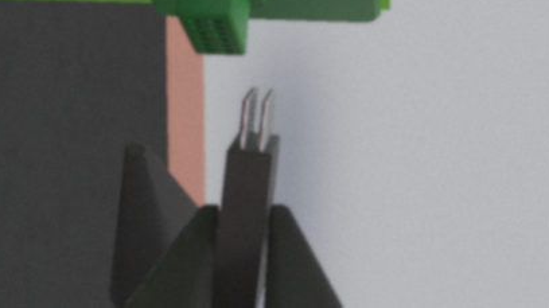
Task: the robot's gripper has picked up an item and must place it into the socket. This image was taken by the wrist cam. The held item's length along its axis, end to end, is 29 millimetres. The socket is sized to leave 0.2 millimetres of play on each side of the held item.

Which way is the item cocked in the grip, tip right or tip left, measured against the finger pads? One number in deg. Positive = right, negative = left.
+6

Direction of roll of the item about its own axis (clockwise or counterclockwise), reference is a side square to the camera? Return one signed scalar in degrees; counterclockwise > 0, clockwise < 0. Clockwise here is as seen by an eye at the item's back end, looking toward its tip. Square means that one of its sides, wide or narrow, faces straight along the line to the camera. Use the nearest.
+4

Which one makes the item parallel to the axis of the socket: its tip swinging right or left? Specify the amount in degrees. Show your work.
Tip at [260, 94]
20 mm back along its center line: [244, 239]
If it were straight, that would be at [249, 242]
The difference has a component of 4.6 px left
At about 7.48 px/mm, that's 4.6 / 7.48 = 0.6 mm
Its back end leans asin(0.6 / 20) = 2° that way, so its tip points right
Answer: left, 2 degrees

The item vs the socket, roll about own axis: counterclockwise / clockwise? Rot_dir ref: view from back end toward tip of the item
clockwise

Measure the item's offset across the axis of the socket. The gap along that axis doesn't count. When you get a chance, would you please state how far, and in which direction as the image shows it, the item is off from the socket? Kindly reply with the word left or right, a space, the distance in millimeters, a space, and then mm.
right 7.0 mm

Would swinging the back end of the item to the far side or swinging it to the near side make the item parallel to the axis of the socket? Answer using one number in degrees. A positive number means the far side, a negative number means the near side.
-22

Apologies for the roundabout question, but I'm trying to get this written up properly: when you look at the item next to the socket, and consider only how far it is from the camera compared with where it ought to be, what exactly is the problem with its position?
It's too far from the camera

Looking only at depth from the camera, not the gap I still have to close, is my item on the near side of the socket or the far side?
It's on the far side.

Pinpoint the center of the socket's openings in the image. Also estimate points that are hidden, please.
[211, 36]

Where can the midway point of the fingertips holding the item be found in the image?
[245, 214]

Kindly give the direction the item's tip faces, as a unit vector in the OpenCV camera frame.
[0.11, -0.99, -0.01]

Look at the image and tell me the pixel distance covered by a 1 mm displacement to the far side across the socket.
2.3

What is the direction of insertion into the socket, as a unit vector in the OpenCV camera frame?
[0.05, -0.93, 0.37]

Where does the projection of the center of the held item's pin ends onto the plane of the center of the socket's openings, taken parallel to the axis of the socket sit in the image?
[262, 62]

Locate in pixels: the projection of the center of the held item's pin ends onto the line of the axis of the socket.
[209, 69]
